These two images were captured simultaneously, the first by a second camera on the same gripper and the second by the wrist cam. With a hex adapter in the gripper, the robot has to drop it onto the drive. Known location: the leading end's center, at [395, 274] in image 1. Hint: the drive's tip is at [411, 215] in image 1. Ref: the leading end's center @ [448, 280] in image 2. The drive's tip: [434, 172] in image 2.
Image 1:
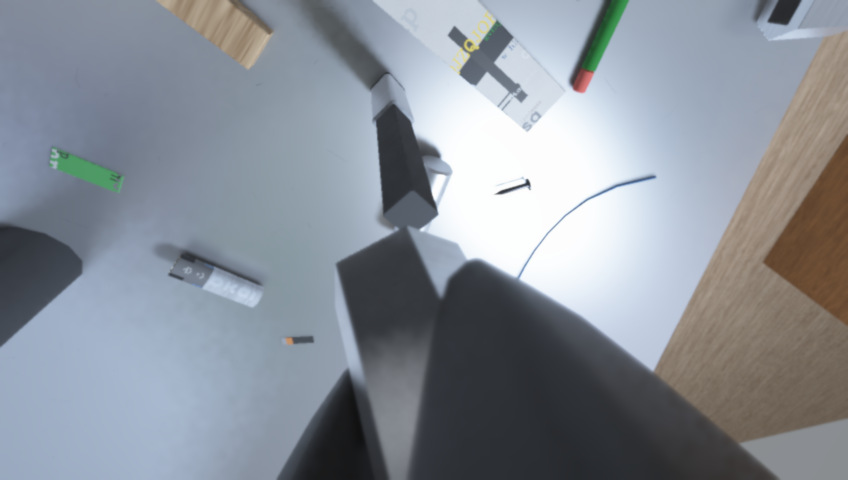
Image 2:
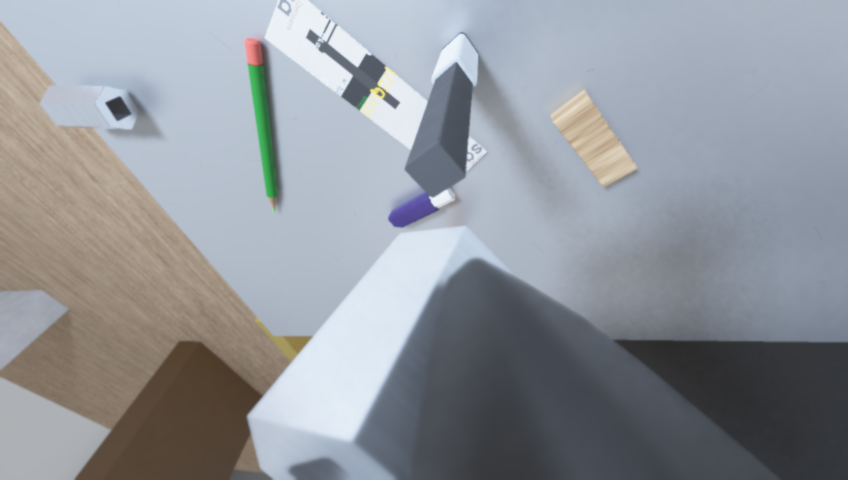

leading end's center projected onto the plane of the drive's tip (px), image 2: [457, 197]
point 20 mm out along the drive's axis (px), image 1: [420, 259]
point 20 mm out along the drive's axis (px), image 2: [425, 217]
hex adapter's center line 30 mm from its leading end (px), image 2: [389, 403]
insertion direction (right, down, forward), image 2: [0.14, -0.66, 0.74]
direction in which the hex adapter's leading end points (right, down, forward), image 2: [0.35, -0.49, 0.79]
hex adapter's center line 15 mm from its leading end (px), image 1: [420, 336]
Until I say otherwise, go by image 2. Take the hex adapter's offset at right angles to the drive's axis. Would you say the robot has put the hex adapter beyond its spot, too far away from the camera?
Yes
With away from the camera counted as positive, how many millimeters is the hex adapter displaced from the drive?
7 mm
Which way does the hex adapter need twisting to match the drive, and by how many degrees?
Clockwise, 10°
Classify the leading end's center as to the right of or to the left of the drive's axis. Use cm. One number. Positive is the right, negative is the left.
+0.7
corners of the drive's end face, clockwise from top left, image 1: [381, 216], [412, 189], [440, 214], [410, 237]
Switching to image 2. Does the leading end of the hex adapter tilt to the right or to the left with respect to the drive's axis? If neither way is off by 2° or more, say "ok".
right
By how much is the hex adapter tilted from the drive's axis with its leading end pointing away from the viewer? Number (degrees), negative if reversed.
+8
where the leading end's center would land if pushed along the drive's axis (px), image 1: [387, 195]
